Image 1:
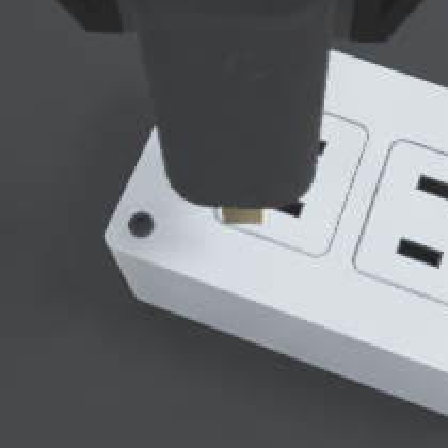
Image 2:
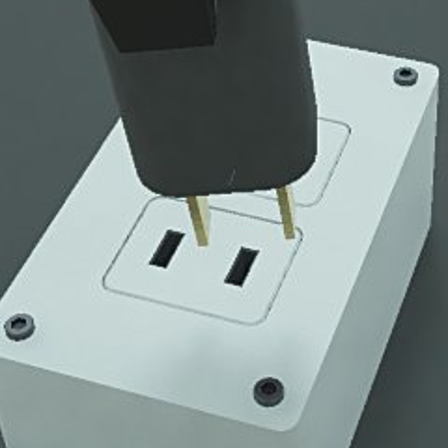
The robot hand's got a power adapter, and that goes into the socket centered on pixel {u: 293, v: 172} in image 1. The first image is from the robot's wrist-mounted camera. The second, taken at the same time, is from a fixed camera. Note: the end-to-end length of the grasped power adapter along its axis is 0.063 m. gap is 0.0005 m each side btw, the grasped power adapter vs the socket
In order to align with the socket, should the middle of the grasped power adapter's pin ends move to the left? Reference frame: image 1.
No
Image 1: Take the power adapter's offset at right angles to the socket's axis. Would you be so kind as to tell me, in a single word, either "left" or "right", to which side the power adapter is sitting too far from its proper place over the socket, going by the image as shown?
left
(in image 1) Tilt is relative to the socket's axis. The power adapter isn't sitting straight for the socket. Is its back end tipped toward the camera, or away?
Away
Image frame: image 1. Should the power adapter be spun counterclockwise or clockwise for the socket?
Clockwise
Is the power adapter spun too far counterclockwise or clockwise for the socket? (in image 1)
Counterclockwise
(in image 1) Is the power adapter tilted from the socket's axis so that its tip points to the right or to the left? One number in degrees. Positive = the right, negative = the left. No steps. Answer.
0
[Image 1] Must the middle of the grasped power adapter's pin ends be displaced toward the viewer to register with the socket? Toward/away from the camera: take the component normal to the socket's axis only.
No
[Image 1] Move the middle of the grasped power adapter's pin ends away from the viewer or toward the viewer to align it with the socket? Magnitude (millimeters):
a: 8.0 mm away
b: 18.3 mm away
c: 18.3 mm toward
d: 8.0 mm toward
a
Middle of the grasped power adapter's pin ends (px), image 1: (245, 184)
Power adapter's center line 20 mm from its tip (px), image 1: (243, 125)
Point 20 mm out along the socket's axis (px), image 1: (297, 129)
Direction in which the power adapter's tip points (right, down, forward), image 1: [-0.04, 0.53, 0.84]
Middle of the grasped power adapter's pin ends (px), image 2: (248, 228)
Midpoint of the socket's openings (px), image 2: (204, 257)
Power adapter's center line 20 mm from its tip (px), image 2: (226, 129)
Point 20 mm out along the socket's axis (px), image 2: (194, 167)
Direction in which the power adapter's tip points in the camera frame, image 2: [0.10, 0.74, 0.67]
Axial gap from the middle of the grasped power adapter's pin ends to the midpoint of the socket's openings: 15.2 mm
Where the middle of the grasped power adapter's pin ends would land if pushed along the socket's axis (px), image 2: (253, 296)
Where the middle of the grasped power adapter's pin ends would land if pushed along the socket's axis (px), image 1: (246, 213)
